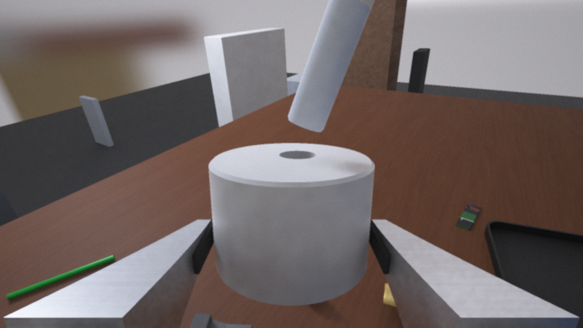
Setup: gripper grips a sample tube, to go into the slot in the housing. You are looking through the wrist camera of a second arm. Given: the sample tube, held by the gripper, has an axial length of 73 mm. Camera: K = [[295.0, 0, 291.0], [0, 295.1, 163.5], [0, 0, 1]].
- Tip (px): (304, 125)
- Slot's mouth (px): (297, 154)
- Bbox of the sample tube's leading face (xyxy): [288, 119, 320, 132]
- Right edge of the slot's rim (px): (315, 154)
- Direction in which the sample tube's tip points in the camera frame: [-0.34, 0.90, 0.27]
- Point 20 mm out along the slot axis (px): (297, 93)
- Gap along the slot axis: 10.4 mm
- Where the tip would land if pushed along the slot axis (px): (304, 158)
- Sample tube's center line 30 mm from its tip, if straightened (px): (306, 19)
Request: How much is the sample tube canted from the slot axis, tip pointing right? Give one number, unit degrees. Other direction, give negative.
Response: -20
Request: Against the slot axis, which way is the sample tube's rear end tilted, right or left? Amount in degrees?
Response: Right, 20°
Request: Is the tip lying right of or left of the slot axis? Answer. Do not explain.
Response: Right
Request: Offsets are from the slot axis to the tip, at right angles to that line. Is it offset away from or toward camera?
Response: Toward
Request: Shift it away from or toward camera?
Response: Away
